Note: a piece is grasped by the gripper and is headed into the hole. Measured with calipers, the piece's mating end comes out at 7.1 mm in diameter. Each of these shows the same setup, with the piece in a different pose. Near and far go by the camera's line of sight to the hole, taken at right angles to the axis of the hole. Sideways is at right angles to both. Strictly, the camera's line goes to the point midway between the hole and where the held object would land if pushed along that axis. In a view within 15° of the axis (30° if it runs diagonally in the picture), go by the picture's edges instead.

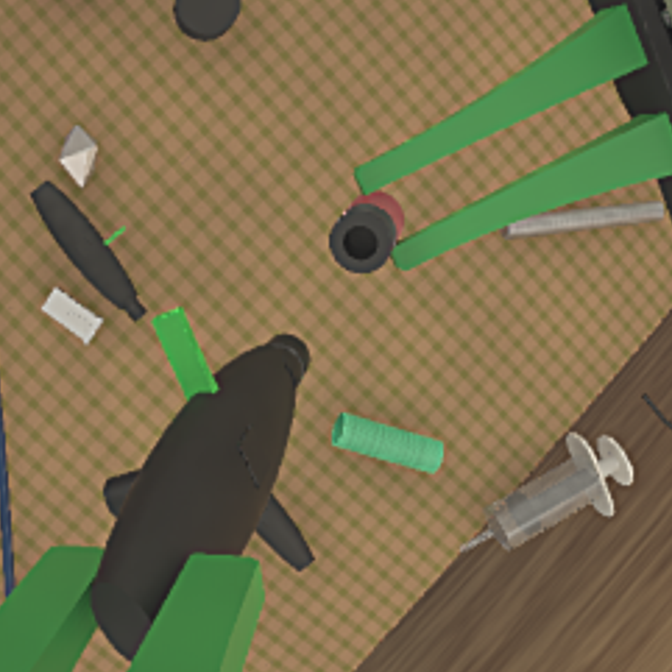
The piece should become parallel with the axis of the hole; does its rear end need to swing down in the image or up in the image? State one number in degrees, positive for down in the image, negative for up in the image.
0
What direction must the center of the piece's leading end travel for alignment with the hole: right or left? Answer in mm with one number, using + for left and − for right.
-0.1
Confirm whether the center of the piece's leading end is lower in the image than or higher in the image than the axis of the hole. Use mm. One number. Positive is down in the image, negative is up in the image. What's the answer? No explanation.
-0.1

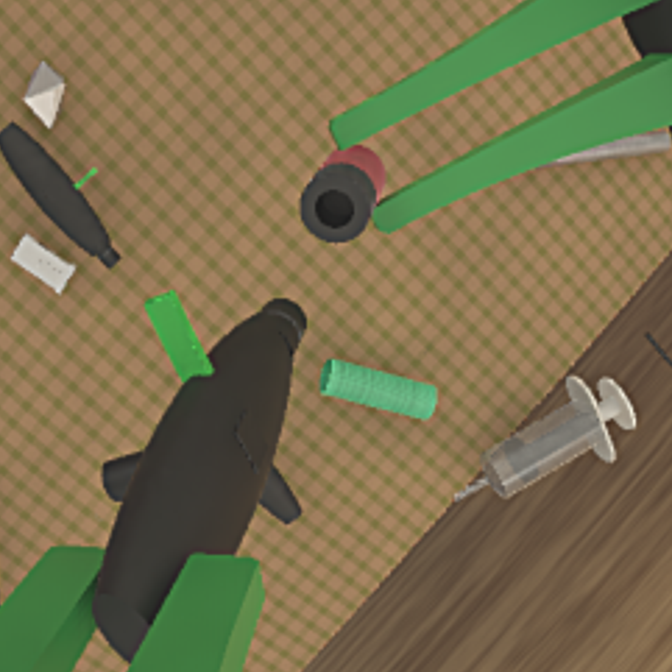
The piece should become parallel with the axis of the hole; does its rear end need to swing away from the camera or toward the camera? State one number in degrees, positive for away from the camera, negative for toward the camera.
0
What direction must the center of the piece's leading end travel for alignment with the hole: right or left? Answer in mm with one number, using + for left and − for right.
+1.6
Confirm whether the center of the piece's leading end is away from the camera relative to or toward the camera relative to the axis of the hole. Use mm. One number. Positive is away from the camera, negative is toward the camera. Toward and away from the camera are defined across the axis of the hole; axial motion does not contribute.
+0.8

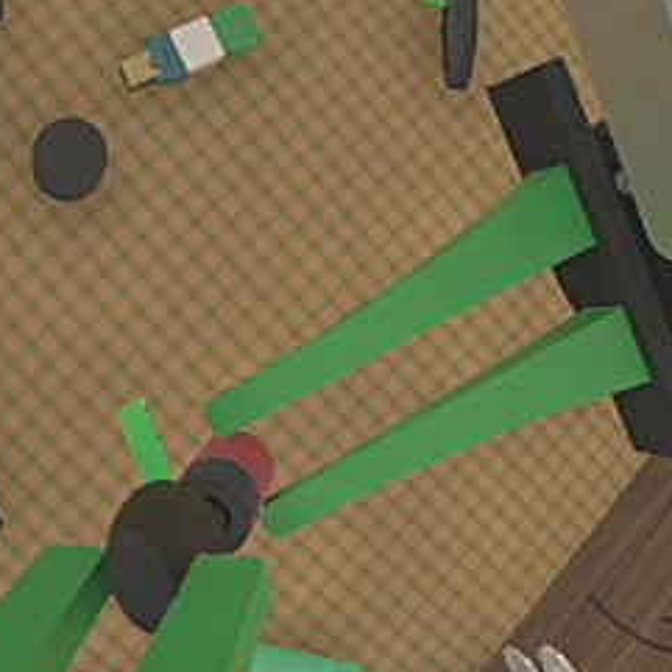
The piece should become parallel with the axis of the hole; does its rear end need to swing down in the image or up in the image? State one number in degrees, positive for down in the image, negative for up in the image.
+17
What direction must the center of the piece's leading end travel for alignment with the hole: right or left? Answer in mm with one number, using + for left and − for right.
0.0
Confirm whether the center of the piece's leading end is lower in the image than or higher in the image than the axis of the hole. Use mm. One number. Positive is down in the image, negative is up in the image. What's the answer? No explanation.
0.0

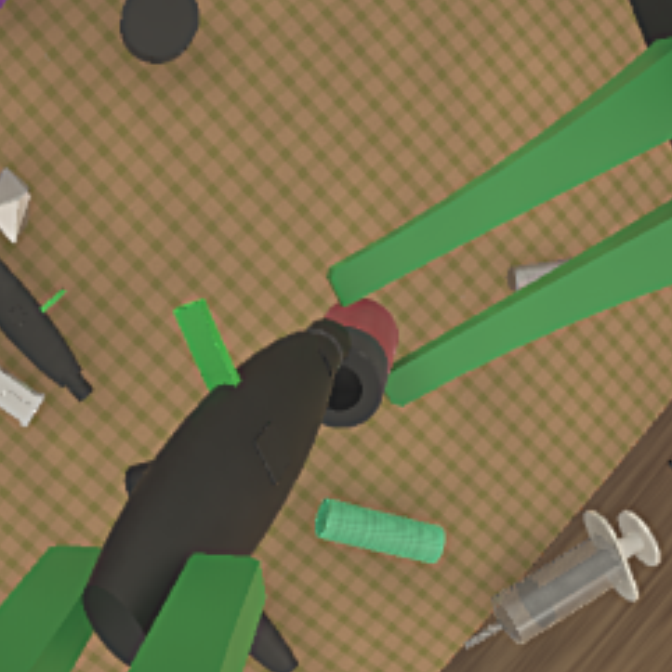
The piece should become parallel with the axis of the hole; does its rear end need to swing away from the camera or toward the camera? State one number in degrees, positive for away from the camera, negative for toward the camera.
-5
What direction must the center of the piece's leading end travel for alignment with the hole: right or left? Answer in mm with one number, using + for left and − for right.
-4.1
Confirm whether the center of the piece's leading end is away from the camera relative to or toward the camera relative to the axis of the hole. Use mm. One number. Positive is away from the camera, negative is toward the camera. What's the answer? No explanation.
-8.4

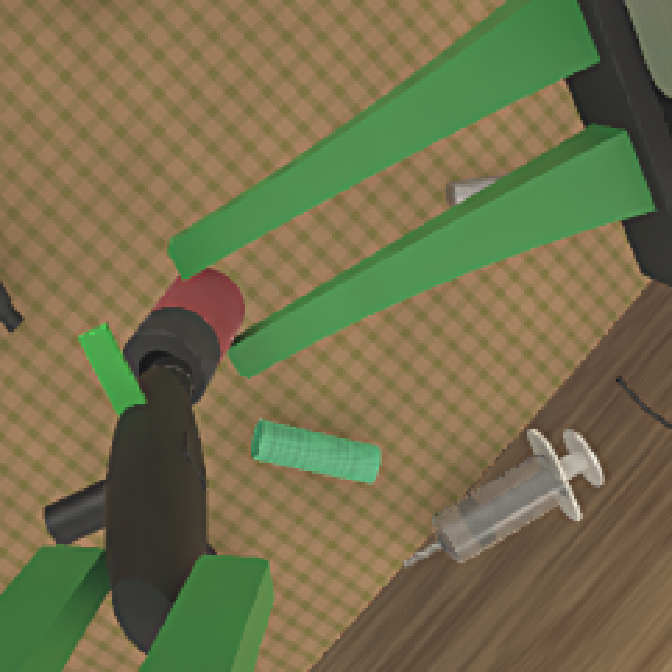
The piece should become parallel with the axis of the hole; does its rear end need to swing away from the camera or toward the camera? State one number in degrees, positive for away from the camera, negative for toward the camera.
+19
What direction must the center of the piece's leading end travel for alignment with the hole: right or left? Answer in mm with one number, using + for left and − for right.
+1.4
